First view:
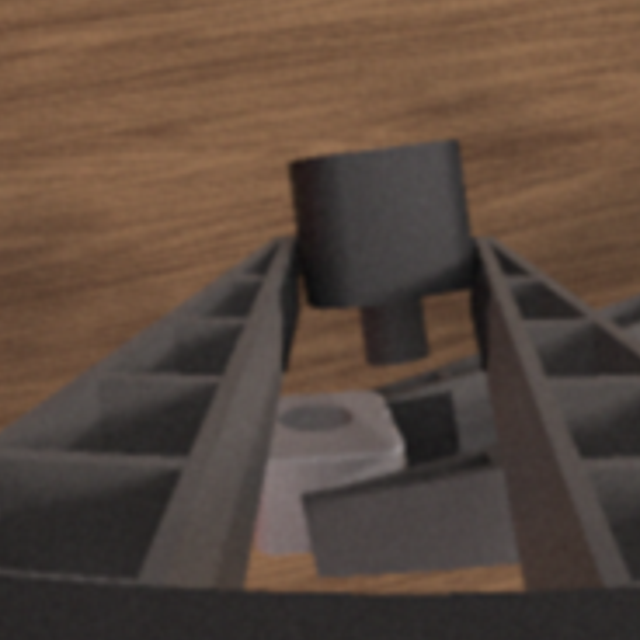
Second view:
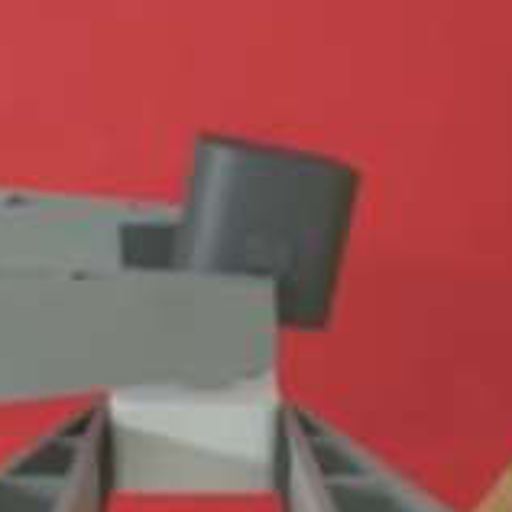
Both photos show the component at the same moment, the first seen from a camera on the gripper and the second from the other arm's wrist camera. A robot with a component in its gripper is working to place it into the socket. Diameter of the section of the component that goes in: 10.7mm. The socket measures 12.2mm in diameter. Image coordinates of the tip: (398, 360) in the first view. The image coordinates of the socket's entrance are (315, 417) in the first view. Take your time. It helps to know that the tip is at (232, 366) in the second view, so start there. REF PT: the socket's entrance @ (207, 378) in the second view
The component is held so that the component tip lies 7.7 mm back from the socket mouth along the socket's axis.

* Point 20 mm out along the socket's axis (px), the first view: (310, 300)
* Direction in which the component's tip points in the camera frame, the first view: [0.13, 0.99, -0.06]
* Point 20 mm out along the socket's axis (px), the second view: (207, 267)
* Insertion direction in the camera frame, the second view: [0.00, 0.96, 0.28]
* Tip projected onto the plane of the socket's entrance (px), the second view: (231, 411)
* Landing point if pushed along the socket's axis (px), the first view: (399, 403)
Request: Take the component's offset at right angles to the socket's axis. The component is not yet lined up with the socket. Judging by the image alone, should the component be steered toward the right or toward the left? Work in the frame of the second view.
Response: Toward the left
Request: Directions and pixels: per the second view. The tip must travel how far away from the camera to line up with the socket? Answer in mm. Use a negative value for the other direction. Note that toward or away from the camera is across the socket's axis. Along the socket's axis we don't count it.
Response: 14.2
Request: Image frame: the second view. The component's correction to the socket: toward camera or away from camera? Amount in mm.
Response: Away from camera, 14.2 mm.
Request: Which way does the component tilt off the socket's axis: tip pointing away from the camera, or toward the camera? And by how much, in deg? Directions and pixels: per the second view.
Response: Toward, 5°
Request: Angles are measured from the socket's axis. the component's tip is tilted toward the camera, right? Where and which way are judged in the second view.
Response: yes
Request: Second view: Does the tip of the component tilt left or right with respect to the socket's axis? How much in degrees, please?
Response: Left, 11°
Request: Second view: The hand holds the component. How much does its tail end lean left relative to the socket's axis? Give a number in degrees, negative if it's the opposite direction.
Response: -11
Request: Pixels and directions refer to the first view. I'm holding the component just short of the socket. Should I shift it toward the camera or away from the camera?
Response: I should shift it toward the camera.
